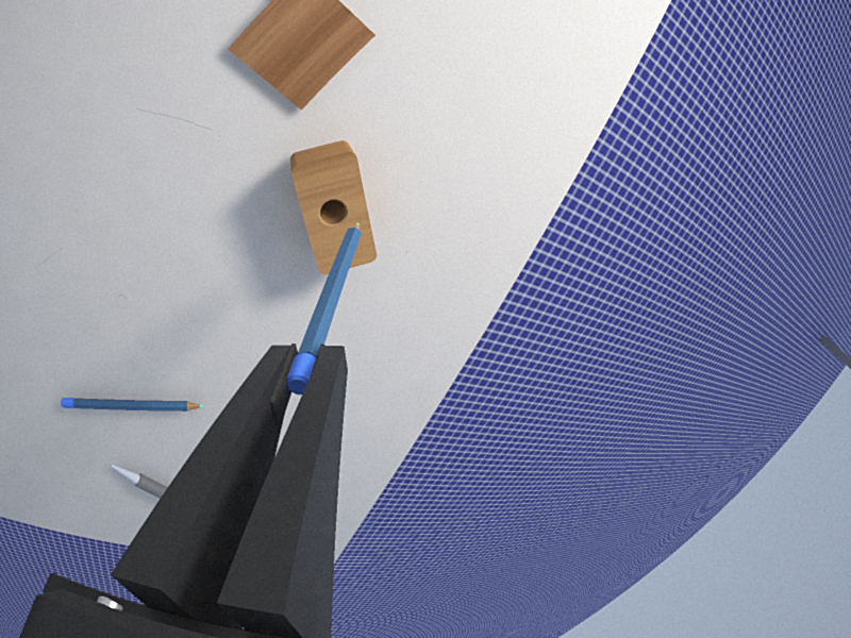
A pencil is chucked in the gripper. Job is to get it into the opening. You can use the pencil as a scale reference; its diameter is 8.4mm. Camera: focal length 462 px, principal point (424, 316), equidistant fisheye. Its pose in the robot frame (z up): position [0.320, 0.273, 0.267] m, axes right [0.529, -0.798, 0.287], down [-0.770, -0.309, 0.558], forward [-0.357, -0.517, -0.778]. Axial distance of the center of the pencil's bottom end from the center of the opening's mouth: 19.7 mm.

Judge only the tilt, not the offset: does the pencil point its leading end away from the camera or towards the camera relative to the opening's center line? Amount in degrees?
6 degrees away
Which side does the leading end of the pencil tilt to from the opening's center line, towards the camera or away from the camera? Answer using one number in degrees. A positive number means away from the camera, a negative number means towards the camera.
+6
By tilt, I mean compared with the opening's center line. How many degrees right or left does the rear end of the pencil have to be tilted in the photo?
17° right.
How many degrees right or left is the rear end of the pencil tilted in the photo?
17° left.
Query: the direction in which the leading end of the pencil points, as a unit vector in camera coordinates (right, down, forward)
[0.02, -0.56, 0.83]
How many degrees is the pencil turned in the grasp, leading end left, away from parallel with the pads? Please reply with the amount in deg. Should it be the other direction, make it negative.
0
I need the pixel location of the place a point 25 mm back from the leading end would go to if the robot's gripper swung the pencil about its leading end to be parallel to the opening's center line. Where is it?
(366, 244)
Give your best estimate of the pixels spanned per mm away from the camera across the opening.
1.7
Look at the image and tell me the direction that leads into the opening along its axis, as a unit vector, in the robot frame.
[0.00, 0.00, -1.00]
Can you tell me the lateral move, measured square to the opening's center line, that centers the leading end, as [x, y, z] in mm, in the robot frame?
[-5.8, 8.7, 0.0]
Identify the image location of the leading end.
(357, 223)
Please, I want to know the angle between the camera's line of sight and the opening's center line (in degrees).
23
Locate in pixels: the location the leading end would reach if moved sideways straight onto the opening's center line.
(337, 226)
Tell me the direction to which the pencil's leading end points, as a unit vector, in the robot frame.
[0.15, -0.27, -0.95]
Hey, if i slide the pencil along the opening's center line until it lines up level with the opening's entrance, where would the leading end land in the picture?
(351, 210)
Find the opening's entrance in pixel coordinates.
(333, 212)
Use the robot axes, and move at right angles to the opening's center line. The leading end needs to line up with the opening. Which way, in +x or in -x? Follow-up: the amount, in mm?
5.8 mm -x
